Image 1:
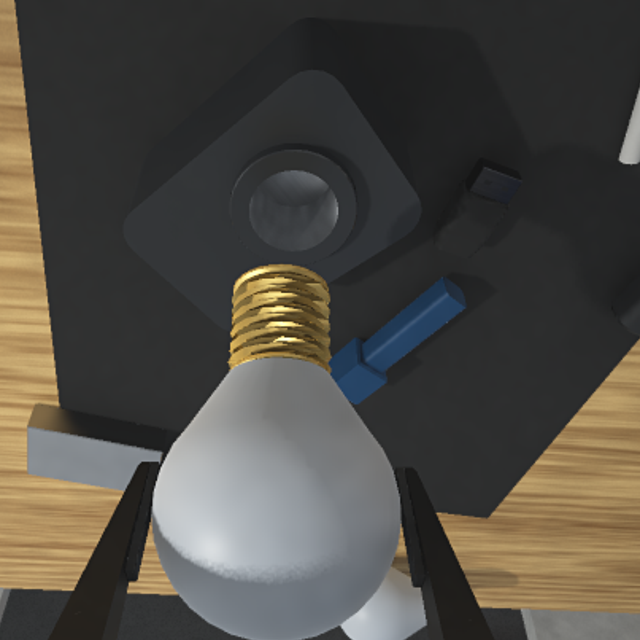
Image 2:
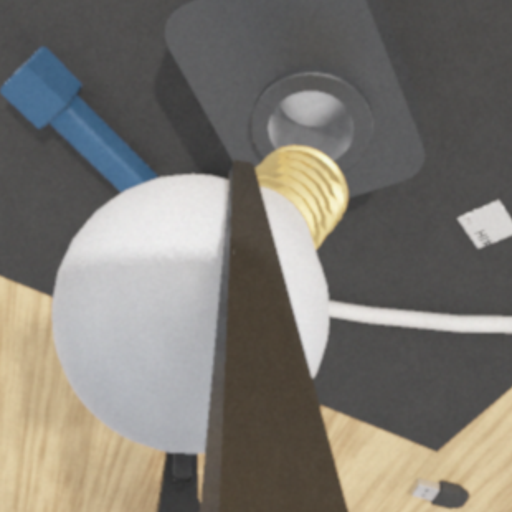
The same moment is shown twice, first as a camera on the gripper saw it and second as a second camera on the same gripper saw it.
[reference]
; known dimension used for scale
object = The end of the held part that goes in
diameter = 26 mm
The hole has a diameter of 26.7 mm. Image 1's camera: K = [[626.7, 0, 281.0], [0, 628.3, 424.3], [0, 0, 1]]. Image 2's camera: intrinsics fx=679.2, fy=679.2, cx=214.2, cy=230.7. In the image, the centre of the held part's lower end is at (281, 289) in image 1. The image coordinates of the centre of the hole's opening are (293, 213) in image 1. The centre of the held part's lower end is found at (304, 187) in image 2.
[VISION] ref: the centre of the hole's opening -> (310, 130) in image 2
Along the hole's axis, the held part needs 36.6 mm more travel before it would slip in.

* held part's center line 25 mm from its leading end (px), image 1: (279, 377)
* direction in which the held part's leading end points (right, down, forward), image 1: [0.02, -0.94, 0.34]
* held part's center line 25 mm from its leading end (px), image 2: (263, 231)
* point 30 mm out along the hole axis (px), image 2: (304, 182)
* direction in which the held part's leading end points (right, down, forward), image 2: [0.50, -0.48, 0.72]
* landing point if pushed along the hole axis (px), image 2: (312, 121)
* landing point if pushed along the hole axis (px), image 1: (282, 213)
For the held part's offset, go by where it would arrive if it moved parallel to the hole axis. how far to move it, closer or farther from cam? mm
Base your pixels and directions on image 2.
farther, 3.2 mm
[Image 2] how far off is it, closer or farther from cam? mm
closer, 3.2 mm
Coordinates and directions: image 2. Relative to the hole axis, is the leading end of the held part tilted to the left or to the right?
right
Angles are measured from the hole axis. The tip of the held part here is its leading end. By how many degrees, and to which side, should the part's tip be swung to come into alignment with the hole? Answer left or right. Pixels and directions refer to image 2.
20 degrees, left
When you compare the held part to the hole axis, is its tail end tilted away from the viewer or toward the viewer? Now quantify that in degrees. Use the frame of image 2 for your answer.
4° toward
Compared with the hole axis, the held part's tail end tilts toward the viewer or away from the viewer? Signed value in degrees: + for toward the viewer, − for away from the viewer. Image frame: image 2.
4
